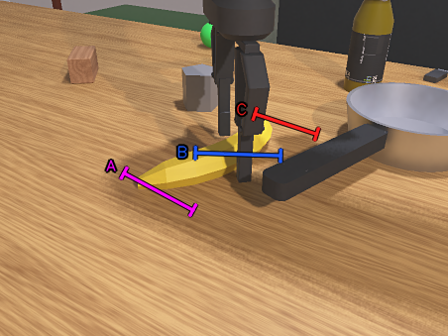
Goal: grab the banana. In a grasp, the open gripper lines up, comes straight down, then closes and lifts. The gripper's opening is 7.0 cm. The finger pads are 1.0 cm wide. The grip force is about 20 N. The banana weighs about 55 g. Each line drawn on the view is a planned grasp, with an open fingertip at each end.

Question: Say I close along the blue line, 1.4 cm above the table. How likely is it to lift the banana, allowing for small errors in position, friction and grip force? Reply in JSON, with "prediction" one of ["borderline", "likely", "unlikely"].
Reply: {"prediction": "unlikely"}
